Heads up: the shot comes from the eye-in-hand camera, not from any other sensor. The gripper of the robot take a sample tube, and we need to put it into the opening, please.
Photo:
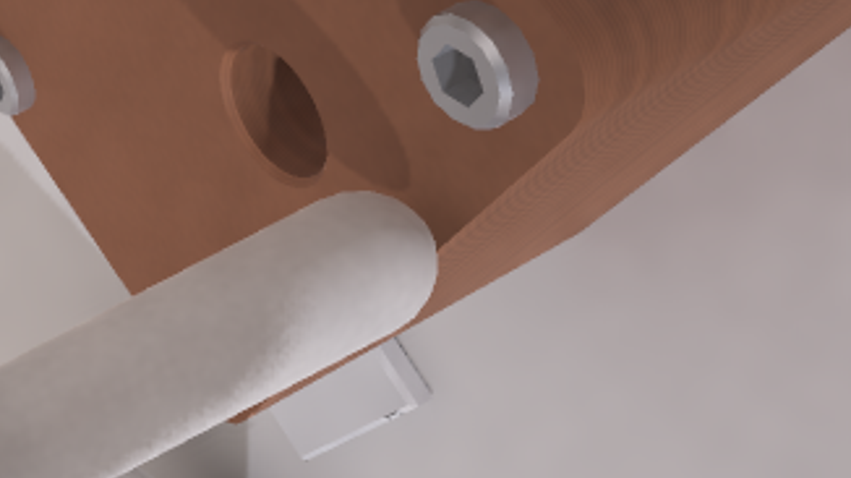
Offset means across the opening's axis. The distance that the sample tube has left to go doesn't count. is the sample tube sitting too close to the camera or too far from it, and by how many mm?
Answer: too close to the camera, 10.4 mm
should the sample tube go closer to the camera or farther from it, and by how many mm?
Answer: farther from the camera, 10.4 mm
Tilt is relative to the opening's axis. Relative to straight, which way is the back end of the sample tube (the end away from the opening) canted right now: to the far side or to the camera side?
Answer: Far side
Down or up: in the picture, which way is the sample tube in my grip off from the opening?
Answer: down
